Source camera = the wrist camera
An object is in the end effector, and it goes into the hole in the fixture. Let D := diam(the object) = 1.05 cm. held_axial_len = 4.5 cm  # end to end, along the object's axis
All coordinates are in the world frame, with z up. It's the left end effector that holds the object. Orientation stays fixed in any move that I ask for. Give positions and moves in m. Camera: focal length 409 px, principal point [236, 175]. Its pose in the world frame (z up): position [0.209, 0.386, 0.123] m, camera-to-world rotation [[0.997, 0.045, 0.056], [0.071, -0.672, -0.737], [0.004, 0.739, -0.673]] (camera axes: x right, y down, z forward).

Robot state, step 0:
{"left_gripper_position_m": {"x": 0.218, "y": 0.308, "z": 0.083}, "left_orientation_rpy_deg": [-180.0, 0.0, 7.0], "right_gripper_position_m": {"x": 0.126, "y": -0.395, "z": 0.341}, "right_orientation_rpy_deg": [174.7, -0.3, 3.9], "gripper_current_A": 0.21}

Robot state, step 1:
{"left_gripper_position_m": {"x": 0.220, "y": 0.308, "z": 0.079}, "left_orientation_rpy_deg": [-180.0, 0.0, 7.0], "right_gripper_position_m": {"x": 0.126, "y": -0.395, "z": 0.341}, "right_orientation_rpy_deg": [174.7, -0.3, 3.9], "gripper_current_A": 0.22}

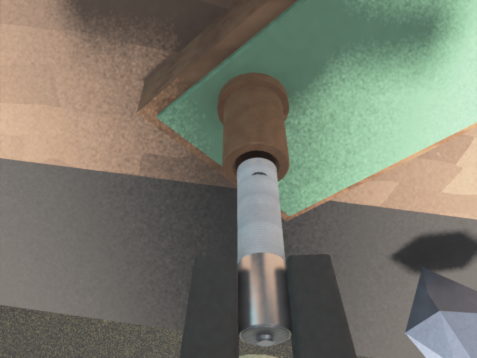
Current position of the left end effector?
{"x": 0.220, "y": 0.308, "z": 0.079}

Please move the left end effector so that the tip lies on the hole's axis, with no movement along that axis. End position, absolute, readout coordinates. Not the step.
{"x": 0.220, "y": 0.308, "z": 0.079}

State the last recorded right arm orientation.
[174.7, -0.3, 3.9]

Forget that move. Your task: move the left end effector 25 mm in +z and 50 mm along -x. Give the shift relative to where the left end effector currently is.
{"x": -0.050, "y": 0.000, "z": 0.025}

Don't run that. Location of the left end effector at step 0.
{"x": 0.218, "y": 0.308, "z": 0.083}
